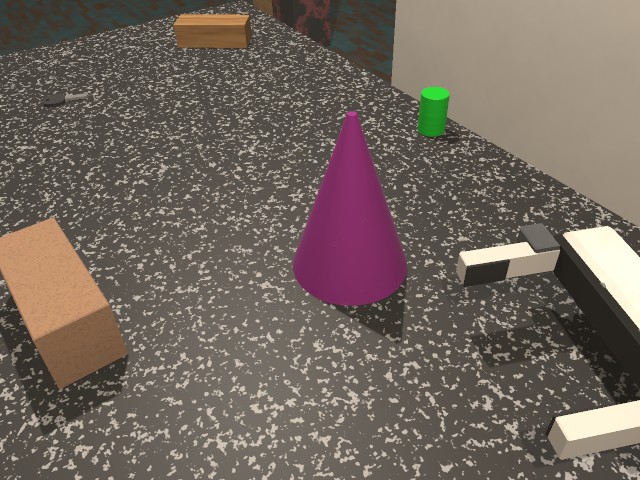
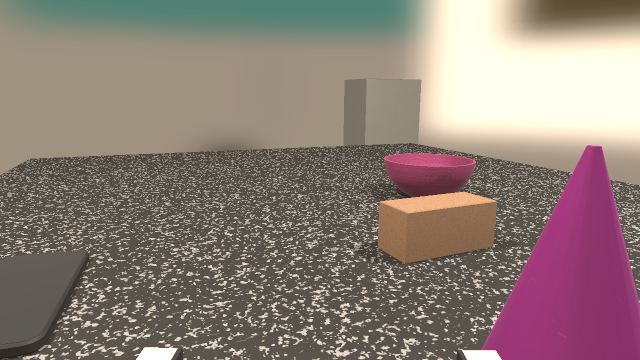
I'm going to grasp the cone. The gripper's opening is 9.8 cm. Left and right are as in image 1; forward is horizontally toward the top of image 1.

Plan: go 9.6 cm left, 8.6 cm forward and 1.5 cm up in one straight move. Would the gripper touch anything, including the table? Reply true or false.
true
